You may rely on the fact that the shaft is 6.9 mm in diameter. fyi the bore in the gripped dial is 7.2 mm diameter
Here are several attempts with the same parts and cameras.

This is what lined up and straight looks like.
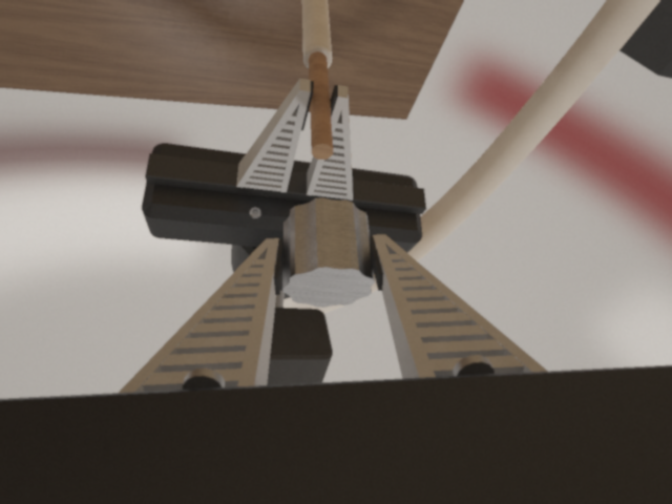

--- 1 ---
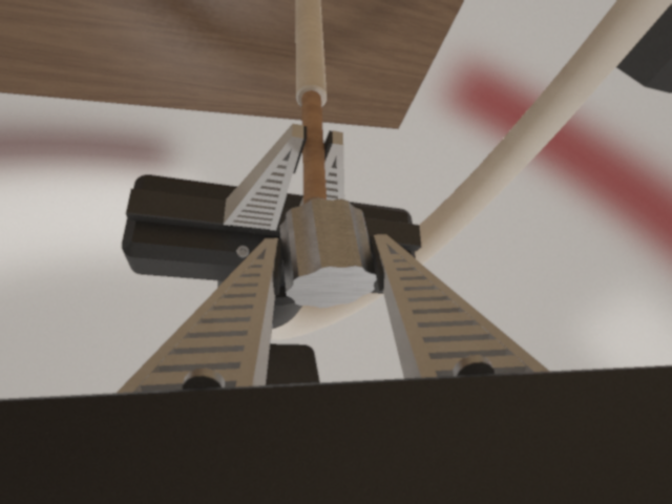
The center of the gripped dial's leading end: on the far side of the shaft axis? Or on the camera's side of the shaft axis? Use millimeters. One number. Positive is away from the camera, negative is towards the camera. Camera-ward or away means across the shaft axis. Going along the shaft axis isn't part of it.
-1.6
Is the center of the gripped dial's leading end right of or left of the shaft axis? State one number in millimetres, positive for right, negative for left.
1.7
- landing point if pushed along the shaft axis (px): (321, 200)
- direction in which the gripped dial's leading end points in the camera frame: [-0.15, -0.85, 0.51]
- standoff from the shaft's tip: 8.0 mm

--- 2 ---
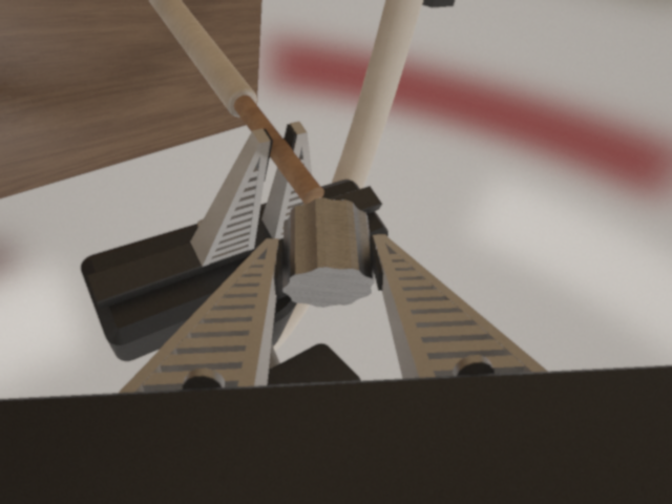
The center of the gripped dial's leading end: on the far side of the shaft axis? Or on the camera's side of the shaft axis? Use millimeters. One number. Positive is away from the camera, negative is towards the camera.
0.3
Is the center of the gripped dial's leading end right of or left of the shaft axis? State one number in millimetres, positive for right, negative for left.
-1.8
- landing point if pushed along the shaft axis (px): (309, 200)
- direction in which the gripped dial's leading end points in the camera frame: [-0.05, -0.86, 0.51]
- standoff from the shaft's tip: 9.2 mm

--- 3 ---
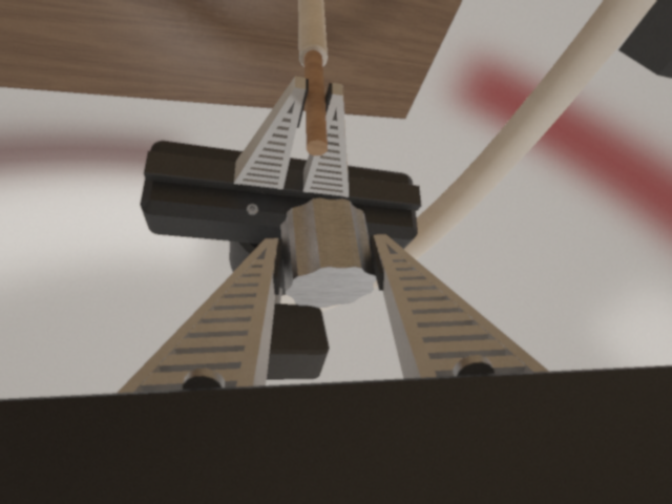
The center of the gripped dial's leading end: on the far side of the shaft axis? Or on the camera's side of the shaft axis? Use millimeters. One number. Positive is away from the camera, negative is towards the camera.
-1.3
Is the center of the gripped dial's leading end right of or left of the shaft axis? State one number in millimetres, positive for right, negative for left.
0.8
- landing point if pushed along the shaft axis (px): (319, 145)
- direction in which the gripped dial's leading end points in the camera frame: [-0.12, -0.85, 0.51]
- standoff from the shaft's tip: 29.8 mm

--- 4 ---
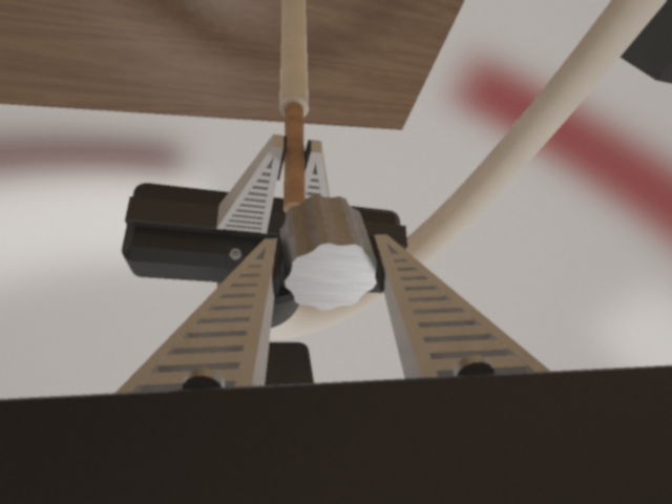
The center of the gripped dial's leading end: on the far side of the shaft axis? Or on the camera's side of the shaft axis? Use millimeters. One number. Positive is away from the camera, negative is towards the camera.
-7.9
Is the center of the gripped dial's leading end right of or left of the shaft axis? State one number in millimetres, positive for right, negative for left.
7.9
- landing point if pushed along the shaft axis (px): (319, 192)
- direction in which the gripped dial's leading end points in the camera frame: [-0.16, -0.65, 0.74]
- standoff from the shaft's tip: 12.9 mm

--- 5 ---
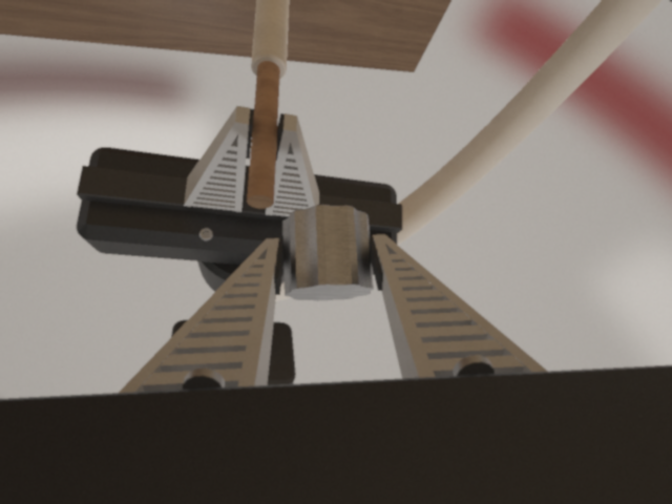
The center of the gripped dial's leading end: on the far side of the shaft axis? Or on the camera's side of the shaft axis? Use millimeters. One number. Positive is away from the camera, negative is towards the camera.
5.9
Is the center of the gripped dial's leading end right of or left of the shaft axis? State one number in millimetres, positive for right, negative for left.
17.5
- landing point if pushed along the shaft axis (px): (325, 215)
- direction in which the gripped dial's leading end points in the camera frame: [-0.05, -0.96, 0.27]
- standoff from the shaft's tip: 1.6 mm

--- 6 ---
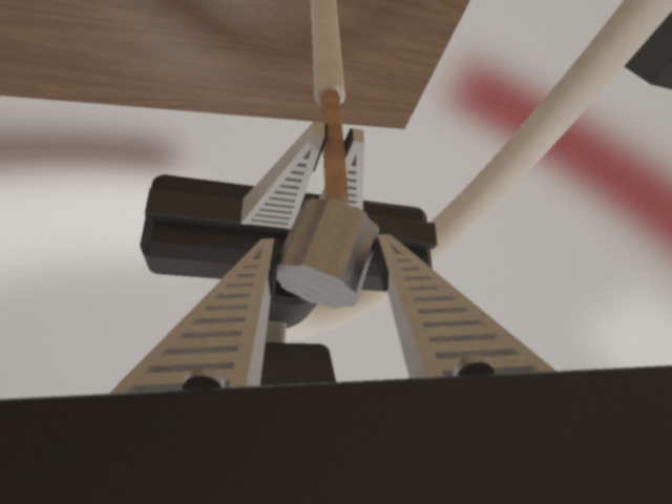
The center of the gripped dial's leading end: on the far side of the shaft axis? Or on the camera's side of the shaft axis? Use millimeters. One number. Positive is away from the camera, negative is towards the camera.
-1.6
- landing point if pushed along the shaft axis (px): (337, 198)
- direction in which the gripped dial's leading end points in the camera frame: [0.31, -0.84, 0.45]
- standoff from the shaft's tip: 8.8 mm
